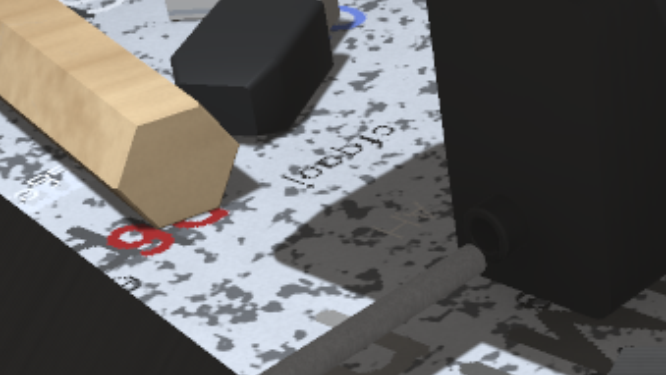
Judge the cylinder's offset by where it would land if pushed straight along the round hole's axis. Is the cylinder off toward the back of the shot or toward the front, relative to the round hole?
Toward the back
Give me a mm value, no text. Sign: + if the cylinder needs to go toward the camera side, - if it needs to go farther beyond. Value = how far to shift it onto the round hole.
1
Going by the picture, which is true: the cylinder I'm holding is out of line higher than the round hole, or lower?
lower
